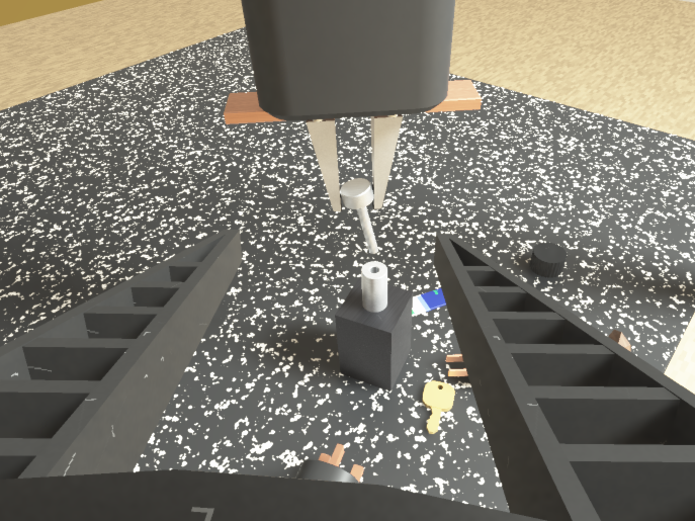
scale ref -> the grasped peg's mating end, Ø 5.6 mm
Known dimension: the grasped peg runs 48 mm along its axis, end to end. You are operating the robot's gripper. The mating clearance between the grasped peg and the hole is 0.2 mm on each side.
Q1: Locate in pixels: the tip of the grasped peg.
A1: (373, 250)
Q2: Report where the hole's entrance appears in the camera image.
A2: (374, 269)
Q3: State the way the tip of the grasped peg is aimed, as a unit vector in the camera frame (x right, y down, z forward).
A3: [0.23, 0.71, 0.67]
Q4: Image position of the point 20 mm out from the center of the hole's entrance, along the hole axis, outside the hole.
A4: (373, 245)
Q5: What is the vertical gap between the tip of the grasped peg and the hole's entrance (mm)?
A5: 17 mm
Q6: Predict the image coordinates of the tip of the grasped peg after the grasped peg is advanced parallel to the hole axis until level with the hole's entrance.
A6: (374, 271)
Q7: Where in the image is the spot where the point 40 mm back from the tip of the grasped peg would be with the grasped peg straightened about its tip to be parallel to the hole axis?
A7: (372, 195)
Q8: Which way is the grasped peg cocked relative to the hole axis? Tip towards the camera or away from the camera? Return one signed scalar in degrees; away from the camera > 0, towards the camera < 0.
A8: 1.4
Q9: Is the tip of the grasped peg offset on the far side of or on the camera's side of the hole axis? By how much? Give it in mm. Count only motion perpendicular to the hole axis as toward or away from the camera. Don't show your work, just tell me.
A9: Camera's side, 2 mm
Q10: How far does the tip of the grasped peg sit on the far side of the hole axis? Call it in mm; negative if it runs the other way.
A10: -2
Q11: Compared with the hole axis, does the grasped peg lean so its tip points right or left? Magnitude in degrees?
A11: Right, 11.6°
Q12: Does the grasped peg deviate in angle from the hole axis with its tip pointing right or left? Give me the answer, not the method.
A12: Right
